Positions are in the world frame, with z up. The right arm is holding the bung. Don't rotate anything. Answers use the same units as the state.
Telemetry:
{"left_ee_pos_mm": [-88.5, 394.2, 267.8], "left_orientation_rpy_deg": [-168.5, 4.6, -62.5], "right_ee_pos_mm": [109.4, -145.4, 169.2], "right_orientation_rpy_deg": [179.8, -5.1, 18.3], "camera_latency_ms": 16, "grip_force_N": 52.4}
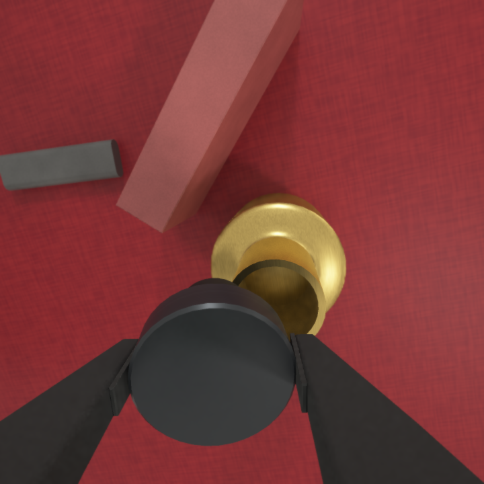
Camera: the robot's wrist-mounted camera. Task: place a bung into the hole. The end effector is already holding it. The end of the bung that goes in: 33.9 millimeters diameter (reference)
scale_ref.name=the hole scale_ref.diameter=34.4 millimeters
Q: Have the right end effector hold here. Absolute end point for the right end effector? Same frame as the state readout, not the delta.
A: [109.4, -145.4, 169.2]
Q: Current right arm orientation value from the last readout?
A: [179.8, -5.1, 18.3]
